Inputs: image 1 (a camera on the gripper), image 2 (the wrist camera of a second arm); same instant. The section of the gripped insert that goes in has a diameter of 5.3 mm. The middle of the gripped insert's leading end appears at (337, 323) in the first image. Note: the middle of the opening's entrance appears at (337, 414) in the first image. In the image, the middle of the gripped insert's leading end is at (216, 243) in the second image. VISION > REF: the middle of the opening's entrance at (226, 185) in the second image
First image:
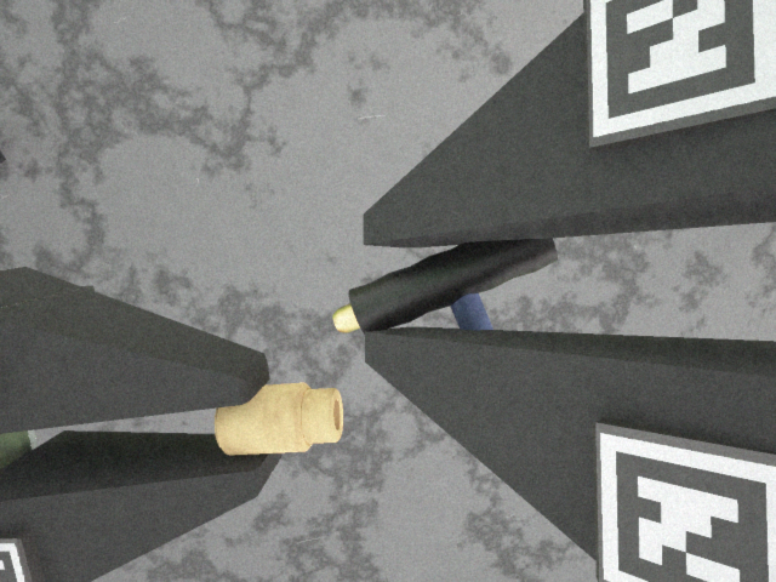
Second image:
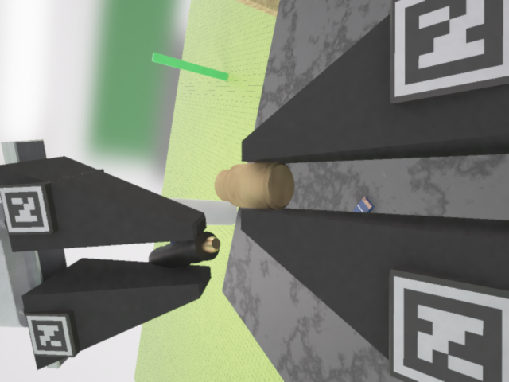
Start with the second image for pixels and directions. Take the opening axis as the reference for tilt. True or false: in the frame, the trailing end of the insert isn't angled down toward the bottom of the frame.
False
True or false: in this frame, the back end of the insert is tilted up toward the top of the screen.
False
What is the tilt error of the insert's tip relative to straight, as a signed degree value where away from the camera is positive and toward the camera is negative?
-4°
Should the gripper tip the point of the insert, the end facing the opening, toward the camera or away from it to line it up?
Away from it
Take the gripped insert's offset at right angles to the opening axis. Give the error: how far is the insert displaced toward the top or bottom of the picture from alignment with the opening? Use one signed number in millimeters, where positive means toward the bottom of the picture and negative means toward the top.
+20 mm
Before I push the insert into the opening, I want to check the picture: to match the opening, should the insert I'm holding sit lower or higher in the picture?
higher
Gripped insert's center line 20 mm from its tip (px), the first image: (431, 284)
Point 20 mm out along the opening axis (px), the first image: (434, 408)
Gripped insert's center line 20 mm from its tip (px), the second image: (185, 252)
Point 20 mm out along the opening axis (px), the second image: (191, 185)
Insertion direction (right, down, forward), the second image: [0.71, 0.00, -0.70]
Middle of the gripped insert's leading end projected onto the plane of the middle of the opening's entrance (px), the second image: (221, 244)
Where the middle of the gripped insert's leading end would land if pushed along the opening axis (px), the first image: (322, 324)
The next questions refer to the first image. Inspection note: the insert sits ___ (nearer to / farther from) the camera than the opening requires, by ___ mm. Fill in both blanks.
Nearer to, 8 mm
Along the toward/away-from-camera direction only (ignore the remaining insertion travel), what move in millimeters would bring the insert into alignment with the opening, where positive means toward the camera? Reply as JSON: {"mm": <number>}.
{"mm": -8}
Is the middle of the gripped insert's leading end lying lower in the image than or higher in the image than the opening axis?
Higher
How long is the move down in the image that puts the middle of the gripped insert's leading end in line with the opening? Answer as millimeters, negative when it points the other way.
18
